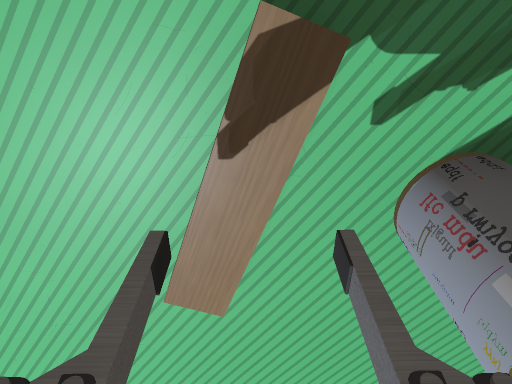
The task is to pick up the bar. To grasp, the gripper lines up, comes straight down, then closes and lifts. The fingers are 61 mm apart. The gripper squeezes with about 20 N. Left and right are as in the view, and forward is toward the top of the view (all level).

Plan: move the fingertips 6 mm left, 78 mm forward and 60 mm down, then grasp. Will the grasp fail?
Yes.

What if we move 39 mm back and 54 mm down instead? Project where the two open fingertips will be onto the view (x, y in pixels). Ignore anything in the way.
(199, 239) and (306, 239)

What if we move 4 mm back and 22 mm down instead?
(181, 220) and (322, 220)

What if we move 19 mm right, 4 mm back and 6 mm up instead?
(220, 262) and (389, 261)

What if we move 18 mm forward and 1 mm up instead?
(162, 204) and (341, 203)

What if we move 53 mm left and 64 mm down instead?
(97, 170) and (210, 170)

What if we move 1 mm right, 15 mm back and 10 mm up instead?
(172, 293) and (339, 292)
